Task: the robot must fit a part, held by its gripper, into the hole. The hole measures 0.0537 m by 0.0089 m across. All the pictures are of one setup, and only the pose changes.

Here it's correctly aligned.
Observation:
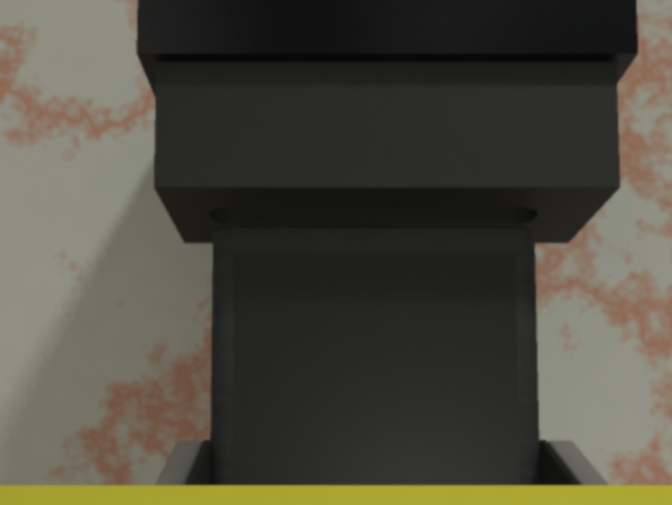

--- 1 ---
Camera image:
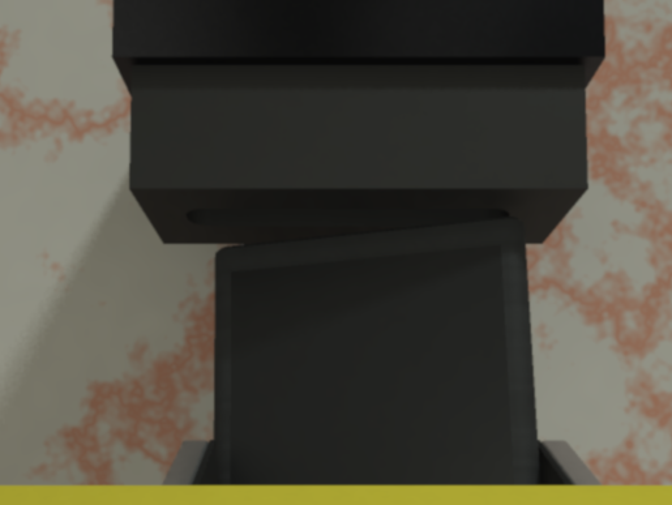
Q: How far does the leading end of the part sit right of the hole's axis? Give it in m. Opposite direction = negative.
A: +0.0029

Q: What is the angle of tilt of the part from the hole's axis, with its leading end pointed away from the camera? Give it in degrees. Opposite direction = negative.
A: +5

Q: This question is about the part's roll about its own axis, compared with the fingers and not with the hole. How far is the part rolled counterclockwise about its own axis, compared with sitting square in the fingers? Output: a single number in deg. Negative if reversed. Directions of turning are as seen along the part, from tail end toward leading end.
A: +13

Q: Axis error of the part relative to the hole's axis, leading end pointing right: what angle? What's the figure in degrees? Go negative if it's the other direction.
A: -1
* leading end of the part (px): (365, 239)
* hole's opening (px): (347, 217)
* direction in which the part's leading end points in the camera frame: [-0.02, -0.98, 0.18]
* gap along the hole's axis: 0.0031 m

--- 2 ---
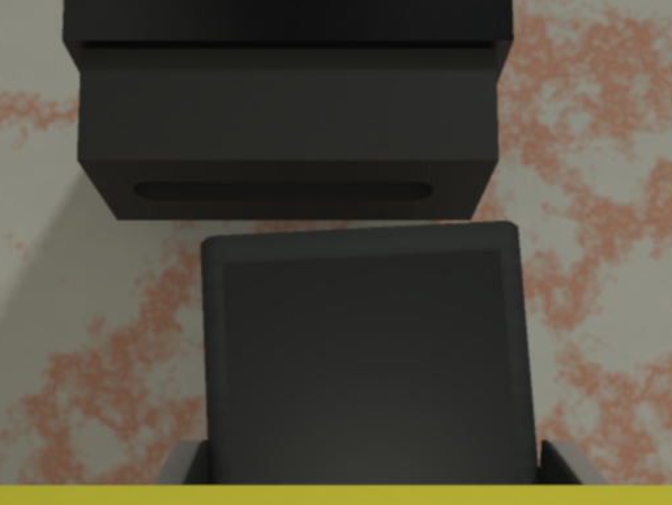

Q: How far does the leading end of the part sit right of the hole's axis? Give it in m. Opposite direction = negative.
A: +0.0130

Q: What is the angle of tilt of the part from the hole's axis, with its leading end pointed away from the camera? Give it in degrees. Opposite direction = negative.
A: 0

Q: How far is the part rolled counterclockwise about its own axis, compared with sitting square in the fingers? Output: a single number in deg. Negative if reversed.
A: 0

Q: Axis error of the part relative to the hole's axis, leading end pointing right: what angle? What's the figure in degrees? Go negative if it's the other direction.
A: -3
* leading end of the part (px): (358, 234)
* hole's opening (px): (283, 191)
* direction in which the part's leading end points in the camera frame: [-0.05, -0.99, 0.12]
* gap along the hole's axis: 0.0119 m

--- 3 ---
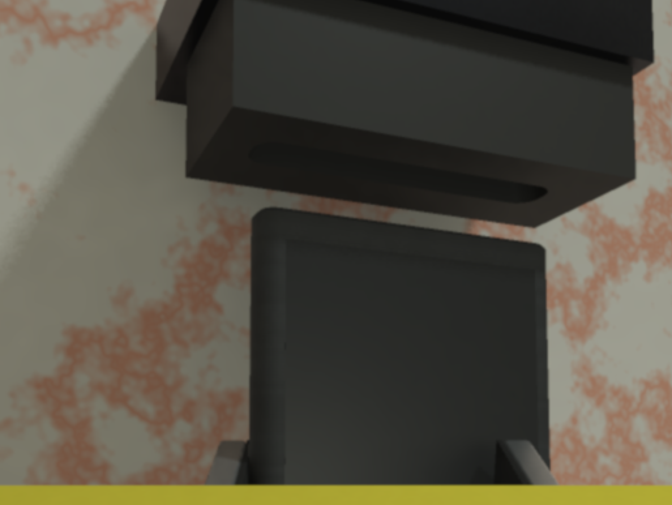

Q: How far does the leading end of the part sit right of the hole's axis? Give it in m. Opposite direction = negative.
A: 0.0000

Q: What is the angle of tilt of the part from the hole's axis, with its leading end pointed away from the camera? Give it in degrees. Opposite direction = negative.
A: 0

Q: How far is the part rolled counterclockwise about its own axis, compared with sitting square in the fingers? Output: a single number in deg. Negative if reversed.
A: -22

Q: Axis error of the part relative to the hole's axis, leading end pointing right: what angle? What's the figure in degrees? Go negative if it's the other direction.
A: 0
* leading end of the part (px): (406, 231)
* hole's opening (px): (406, 175)
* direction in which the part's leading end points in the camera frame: [0.00, -1.00, 0.09]
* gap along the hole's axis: 0.0094 m

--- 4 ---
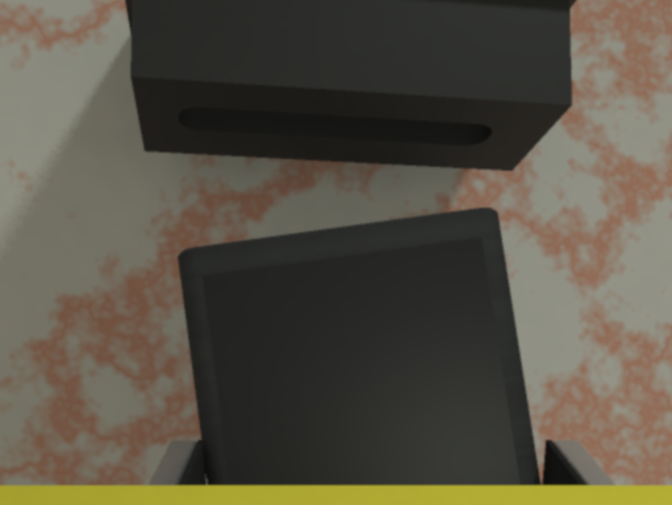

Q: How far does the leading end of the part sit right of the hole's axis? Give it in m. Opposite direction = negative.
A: -0.0001

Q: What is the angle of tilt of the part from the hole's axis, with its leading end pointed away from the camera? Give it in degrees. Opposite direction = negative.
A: -1

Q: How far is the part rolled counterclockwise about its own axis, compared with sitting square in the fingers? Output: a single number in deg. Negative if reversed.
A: 0

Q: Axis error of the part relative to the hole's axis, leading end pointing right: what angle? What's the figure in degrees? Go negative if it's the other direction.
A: -8
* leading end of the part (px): (337, 233)
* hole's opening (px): (337, 127)
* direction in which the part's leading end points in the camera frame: [-0.14, -0.99, 0.07]
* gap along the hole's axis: 0.0199 m

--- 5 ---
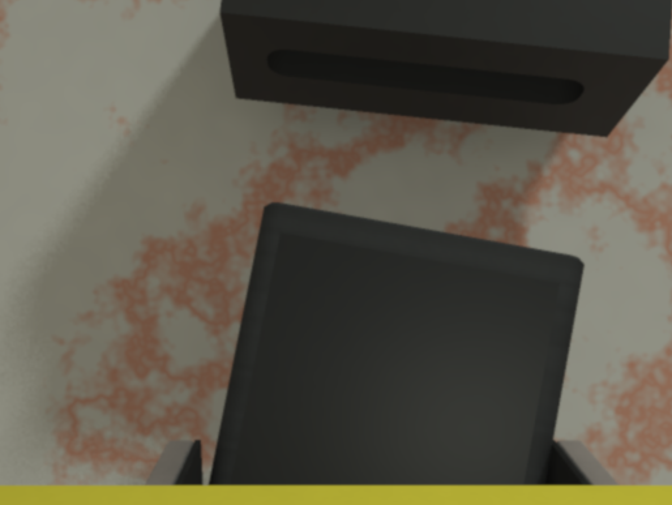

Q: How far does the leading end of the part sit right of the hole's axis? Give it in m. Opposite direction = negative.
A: +0.0021

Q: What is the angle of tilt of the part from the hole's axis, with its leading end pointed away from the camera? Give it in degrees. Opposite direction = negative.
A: -2

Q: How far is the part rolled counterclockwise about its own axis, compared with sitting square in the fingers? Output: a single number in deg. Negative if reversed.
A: +2

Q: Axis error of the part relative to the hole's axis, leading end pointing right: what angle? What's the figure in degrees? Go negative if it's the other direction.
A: +5
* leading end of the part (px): (422, 234)
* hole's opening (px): (424, 77)
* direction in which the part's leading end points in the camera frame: [0.19, -0.98, 0.05]
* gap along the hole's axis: 0.0282 m

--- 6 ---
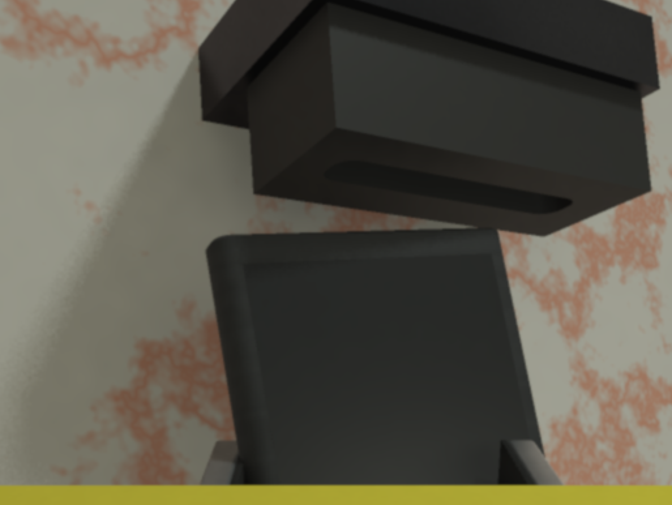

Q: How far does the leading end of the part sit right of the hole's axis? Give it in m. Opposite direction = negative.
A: -0.0173

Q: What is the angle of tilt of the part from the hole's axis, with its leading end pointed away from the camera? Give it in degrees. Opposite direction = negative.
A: +1

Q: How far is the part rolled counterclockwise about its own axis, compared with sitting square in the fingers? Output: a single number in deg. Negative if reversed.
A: -22

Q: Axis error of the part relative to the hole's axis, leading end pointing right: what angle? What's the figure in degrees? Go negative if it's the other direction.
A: -6
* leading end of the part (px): (359, 238)
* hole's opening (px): (456, 190)
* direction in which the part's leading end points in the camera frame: [-0.17, -0.98, 0.12]
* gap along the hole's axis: 0.0112 m

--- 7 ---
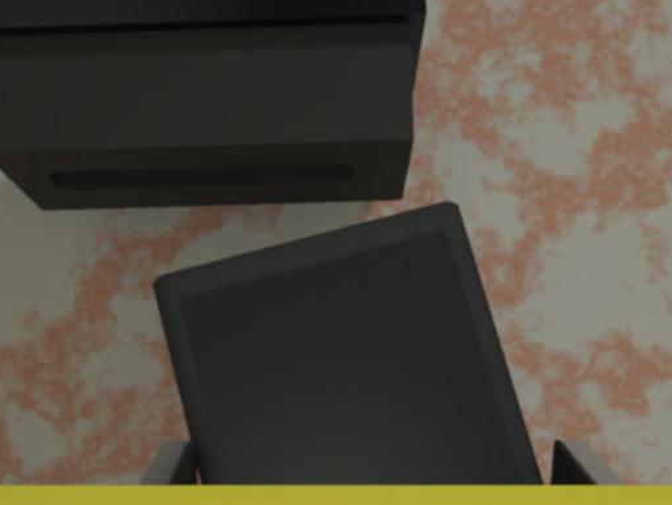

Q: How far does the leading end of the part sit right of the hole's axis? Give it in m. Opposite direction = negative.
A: +0.0175

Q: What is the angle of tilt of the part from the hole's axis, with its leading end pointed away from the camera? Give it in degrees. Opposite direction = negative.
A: +5

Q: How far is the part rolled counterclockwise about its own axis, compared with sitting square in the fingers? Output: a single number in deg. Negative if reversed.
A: 0

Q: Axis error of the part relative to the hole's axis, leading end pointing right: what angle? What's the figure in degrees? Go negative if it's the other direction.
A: -13
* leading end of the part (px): (305, 244)
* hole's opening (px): (202, 177)
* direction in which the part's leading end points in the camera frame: [-0.26, -0.96, 0.14]
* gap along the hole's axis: 0.0146 m
